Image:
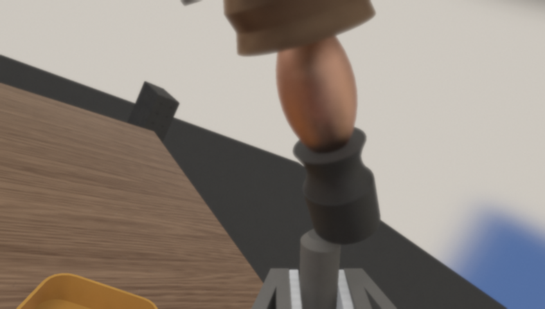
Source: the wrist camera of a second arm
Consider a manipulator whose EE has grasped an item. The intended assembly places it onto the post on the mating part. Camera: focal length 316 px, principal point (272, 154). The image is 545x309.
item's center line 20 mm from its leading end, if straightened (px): (351, 137)
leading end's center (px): (346, 220)
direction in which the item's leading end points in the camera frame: [0.28, 0.84, 0.46]
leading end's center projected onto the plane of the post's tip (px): (345, 230)
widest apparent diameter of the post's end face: 26 px
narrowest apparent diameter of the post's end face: 13 px
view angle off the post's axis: 60°
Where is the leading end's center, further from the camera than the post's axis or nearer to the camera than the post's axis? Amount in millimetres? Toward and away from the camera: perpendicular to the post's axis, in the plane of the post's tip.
2.9 mm further
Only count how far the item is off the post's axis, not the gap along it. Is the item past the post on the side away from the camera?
Yes
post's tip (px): (320, 234)
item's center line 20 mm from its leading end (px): (329, 148)
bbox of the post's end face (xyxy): [308, 228, 333, 241]
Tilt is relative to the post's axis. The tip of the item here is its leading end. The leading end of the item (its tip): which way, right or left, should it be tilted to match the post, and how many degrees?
Left, 13°
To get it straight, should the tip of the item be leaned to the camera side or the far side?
Lean it 16° to the camera side.
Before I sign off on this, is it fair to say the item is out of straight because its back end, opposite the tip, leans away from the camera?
No
